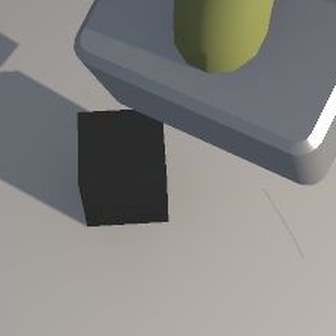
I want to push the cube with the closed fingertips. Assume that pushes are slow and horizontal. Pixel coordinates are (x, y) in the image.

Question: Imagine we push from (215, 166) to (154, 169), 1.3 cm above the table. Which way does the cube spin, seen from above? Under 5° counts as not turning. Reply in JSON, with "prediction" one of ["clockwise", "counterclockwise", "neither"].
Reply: {"prediction": "neither"}
